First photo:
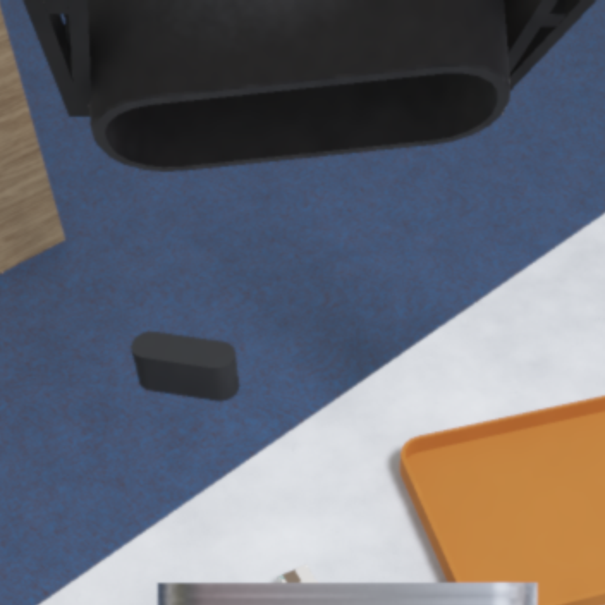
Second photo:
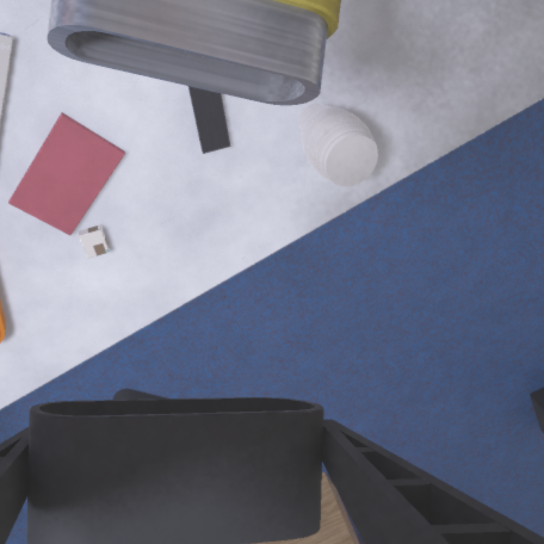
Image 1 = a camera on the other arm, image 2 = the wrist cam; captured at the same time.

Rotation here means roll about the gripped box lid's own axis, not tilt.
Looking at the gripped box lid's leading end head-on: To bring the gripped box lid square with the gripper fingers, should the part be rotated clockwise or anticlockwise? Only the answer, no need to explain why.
clockwise
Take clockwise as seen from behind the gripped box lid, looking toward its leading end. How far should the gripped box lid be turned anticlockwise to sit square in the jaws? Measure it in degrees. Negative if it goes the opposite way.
+17
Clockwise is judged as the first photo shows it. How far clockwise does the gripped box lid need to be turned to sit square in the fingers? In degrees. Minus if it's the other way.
+17
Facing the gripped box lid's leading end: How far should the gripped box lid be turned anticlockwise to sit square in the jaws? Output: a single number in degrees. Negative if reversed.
-17
